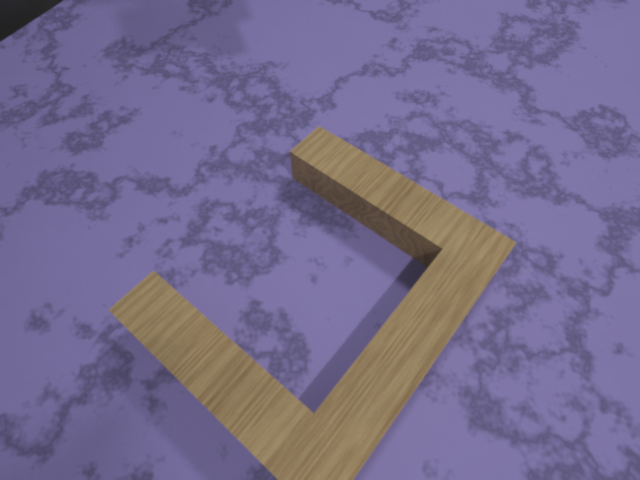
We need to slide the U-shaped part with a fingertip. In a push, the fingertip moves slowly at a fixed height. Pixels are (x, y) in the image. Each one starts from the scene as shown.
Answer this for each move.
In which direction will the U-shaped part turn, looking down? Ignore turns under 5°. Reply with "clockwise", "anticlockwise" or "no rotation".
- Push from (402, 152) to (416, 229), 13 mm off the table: clockwise
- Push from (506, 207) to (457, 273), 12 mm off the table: clockwise
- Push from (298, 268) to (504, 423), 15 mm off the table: no rotation
